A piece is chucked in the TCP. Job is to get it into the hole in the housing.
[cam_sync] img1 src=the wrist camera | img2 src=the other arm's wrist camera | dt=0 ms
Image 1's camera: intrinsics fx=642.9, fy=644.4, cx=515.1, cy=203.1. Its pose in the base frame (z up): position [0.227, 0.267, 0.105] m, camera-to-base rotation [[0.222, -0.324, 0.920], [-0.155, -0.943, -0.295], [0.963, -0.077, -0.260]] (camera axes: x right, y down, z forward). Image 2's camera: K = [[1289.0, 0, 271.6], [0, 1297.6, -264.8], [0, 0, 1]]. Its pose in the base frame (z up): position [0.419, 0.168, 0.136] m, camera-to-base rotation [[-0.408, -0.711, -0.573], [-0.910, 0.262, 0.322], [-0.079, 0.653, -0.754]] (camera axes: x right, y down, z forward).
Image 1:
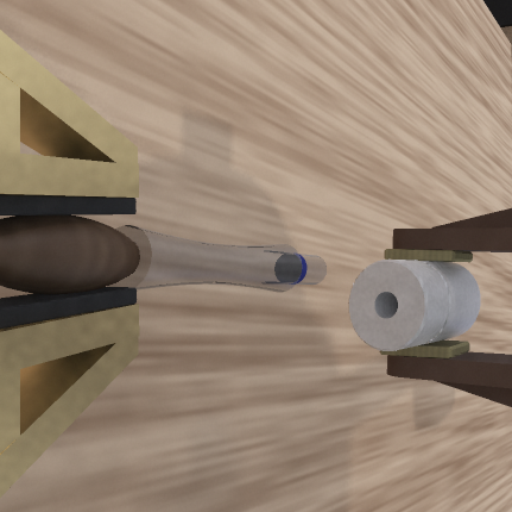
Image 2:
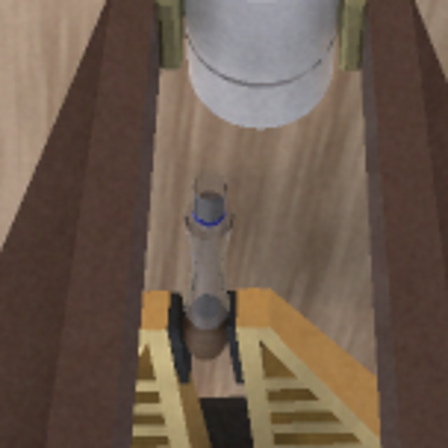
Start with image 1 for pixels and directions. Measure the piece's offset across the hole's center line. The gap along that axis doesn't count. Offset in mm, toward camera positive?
2.7 mm
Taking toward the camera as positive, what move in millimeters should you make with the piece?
-2.7 mm
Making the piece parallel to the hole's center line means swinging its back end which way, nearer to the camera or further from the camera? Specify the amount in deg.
Further, 4°
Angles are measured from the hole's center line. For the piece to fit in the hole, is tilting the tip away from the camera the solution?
No
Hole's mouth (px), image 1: (386,305)
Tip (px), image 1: (314,270)
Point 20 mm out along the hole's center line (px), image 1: (311,311)
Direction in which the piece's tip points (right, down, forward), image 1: [0.26, 0.13, 0.96]
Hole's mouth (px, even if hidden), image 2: (260,63)
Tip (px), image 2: (210,185)
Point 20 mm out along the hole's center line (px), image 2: (259,154)
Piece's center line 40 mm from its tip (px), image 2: (206,339)
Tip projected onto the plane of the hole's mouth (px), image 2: (205,82)
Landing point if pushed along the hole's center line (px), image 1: (399,270)
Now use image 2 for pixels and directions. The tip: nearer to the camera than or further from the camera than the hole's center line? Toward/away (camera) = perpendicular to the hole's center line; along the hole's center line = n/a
Nearer
